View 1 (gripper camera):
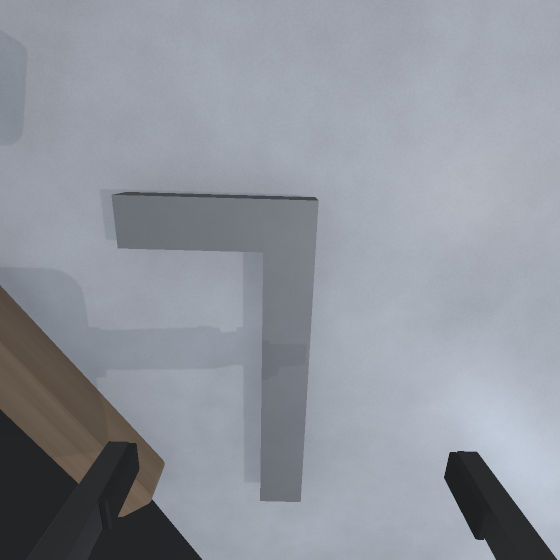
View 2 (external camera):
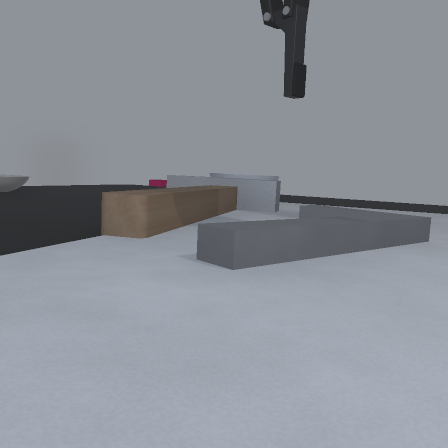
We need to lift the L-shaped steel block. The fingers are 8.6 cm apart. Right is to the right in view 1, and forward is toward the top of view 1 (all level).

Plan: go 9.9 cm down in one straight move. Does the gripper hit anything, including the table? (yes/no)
yes
